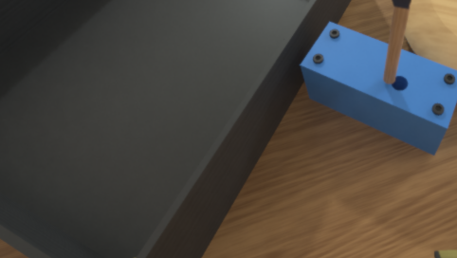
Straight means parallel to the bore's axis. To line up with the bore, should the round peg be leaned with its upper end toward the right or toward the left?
Its upper end should be leaned toward the left.

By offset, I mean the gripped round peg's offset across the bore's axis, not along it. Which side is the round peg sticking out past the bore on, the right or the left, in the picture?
left

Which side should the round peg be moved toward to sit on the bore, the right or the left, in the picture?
right

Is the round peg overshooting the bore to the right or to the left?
left
